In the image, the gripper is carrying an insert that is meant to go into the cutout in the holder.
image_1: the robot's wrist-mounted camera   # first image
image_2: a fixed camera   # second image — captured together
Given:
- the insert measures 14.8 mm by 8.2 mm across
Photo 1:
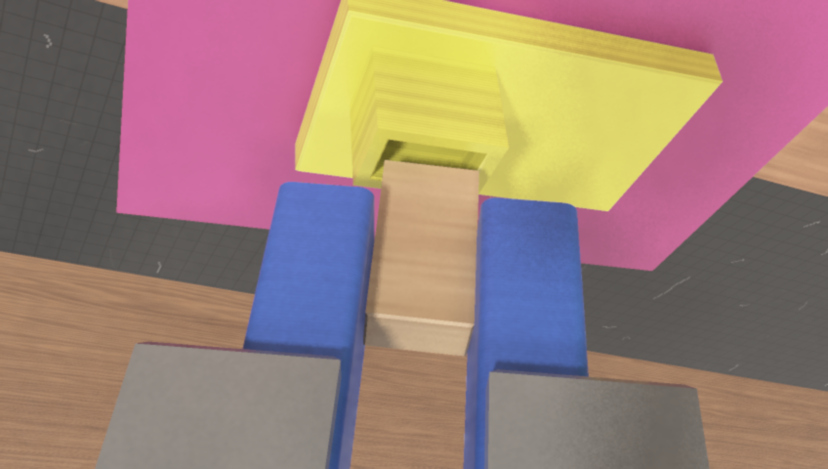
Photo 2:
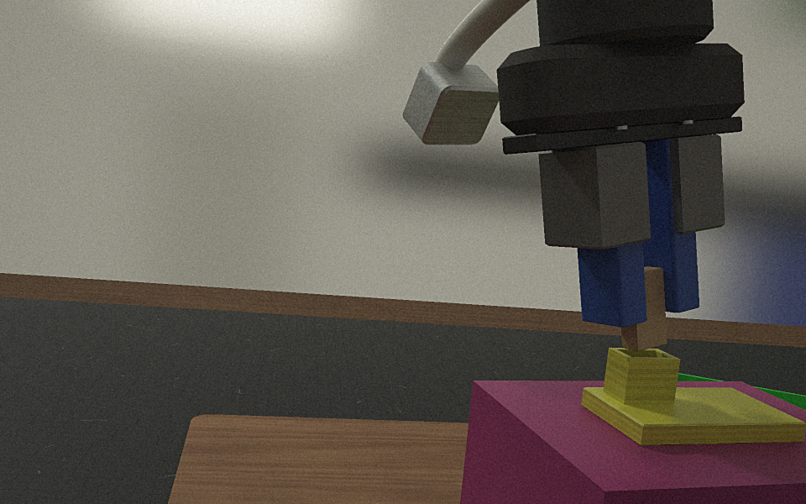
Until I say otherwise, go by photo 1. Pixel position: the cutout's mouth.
(429, 166)
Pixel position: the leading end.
(429, 181)
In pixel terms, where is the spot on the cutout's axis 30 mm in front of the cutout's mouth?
(446, 335)
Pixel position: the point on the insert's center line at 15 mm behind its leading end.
(423, 255)
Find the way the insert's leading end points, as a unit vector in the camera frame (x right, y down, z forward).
[0.07, -0.77, 0.63]
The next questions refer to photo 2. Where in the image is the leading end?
(644, 346)
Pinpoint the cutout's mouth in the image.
(644, 353)
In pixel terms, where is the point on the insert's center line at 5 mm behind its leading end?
(644, 333)
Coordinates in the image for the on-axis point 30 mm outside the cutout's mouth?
(654, 275)
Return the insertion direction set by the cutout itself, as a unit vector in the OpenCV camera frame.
[-0.09, 0.99, 0.13]
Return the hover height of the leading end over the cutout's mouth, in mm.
2.8
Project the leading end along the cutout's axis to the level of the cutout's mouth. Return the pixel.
(643, 353)
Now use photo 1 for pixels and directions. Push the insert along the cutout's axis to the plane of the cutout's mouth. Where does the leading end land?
(427, 167)
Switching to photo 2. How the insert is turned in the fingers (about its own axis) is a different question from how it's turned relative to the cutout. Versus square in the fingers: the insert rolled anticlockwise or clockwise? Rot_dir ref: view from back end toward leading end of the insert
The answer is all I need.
clockwise
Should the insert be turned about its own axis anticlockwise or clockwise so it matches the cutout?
clockwise
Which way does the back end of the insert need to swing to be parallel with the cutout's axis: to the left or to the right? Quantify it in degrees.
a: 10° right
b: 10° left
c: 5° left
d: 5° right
a
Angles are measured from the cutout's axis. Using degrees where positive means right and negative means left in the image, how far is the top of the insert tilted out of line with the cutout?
-10°
